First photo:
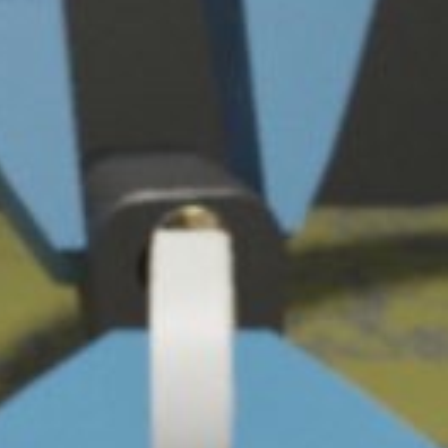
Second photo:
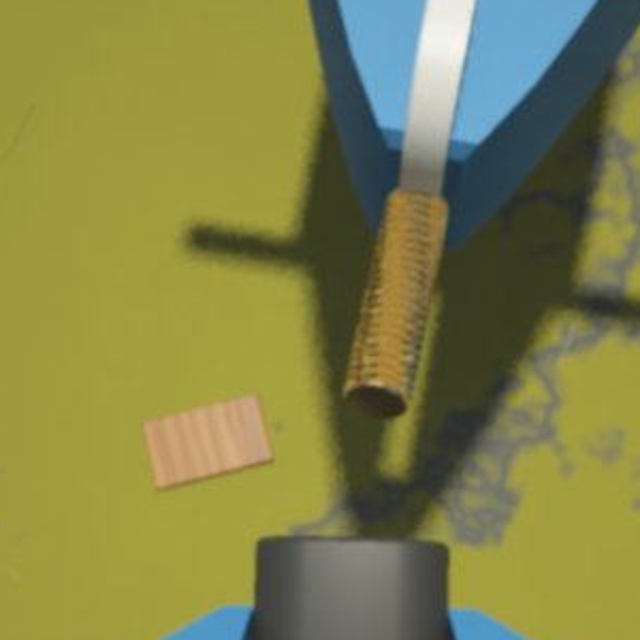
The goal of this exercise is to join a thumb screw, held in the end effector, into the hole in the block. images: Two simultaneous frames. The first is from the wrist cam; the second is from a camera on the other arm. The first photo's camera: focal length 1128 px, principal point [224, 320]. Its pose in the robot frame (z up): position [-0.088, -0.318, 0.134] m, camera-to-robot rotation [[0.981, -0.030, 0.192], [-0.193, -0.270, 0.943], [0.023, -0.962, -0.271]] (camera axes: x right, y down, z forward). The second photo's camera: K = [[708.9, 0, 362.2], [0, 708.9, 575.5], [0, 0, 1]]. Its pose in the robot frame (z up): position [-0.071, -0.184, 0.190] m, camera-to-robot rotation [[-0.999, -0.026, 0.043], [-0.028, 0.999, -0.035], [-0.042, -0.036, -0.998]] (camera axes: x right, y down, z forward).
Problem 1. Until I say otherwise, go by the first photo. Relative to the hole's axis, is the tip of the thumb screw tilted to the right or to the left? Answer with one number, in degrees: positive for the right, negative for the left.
9
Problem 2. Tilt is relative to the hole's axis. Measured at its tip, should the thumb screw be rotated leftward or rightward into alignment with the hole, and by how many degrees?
Leftward, 9°
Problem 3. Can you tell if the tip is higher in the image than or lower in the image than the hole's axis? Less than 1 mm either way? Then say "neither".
higher
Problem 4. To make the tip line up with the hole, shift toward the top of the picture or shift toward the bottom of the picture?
down
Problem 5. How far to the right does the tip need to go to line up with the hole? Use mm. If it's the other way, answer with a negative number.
0.4
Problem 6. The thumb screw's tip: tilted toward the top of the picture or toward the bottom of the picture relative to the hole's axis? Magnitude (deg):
up, 12°
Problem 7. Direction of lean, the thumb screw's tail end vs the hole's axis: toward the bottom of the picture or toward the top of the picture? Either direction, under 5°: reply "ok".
down
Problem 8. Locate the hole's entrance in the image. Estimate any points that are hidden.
[173, 268]
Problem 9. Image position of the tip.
[191, 241]
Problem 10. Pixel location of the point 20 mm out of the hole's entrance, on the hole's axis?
[204, 313]
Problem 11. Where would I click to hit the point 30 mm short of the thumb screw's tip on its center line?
[191, 397]
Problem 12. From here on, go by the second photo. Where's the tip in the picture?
[375, 403]
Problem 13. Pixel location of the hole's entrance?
[368, 543]
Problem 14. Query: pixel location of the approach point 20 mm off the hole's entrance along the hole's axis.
[373, 381]
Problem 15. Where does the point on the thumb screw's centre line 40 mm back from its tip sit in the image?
[435, 124]
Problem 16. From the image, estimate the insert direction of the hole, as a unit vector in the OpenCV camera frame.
[-0.03, 1.00, -0.03]
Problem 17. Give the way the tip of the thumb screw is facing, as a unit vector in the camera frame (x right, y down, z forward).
[-0.19, 0.95, -0.25]
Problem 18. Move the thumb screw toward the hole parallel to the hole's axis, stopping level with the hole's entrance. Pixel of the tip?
[372, 538]
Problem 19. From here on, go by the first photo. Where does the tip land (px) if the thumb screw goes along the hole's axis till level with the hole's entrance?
[169, 214]
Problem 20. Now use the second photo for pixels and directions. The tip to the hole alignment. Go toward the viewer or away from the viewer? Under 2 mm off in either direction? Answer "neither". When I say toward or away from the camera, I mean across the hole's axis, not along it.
away
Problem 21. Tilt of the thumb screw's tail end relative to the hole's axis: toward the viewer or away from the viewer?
away
